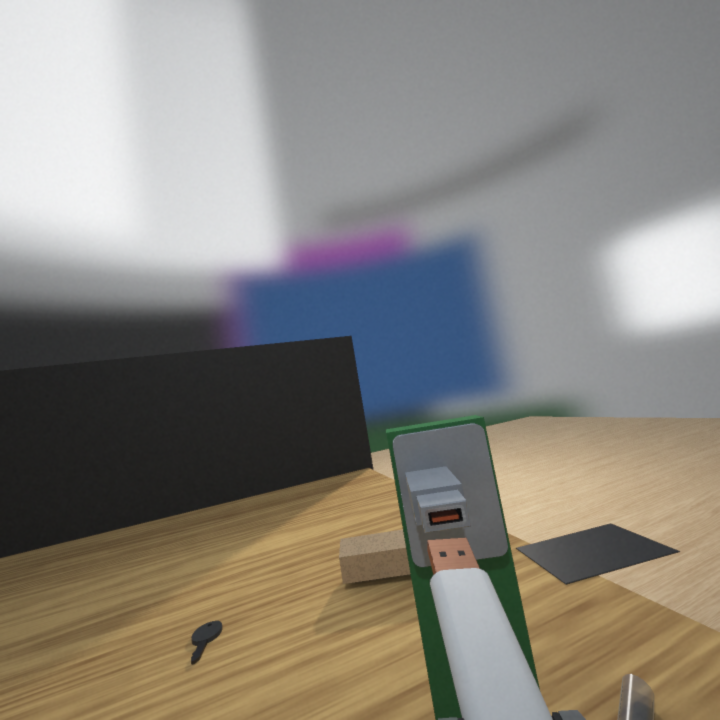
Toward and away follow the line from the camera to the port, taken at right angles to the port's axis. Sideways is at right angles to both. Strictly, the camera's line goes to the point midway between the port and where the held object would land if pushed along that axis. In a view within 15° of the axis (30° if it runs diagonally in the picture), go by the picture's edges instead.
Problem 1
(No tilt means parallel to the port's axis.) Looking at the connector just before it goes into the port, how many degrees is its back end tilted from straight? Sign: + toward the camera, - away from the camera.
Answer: -20°
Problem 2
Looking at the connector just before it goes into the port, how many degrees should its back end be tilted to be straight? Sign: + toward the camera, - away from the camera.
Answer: +20°
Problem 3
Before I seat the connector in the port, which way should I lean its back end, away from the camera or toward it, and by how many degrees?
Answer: Toward the camera, by 20 degrees.
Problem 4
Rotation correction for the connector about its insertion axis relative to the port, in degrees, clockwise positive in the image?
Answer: -6
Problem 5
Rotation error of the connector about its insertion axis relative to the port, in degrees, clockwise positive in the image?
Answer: +6
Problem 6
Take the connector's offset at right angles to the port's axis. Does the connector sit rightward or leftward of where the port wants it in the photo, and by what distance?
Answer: Leftward, 4 mm
